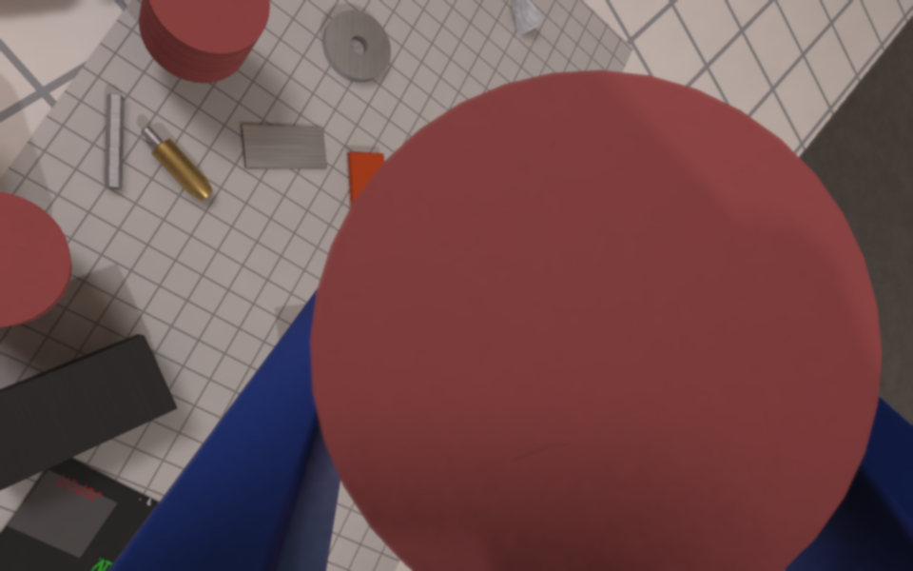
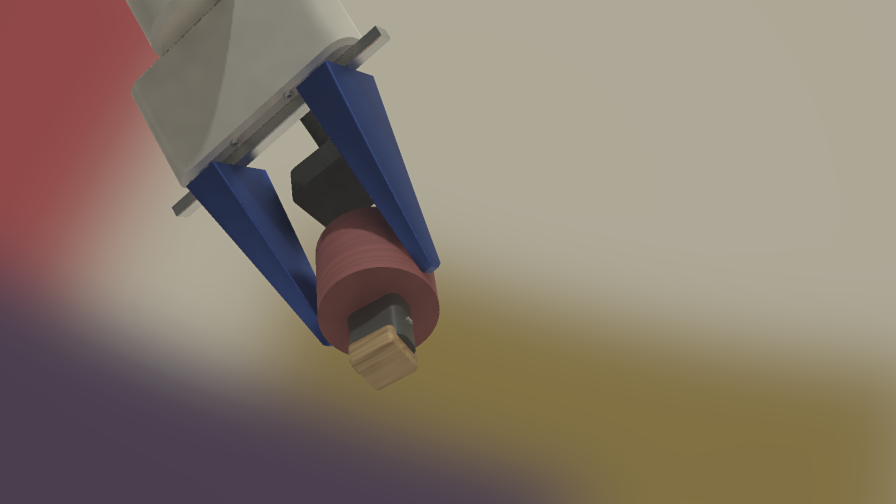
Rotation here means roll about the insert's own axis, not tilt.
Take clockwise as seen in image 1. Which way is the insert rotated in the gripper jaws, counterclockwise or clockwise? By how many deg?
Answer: Counterclockwise, 11°

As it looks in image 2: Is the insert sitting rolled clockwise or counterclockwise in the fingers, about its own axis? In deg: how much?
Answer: Clockwise, 11°
